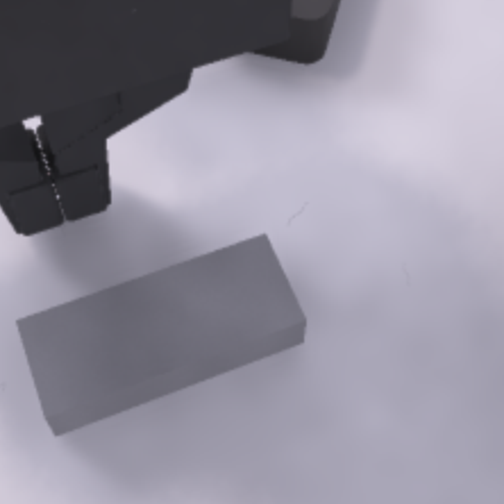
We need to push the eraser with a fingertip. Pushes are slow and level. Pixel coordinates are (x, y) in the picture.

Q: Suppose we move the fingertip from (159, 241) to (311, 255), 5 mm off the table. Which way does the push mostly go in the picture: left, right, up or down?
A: right

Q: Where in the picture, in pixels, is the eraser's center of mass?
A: (163, 332)

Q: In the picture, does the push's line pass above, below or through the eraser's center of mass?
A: Above it

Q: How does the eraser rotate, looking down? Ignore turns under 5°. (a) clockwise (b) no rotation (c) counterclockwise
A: a
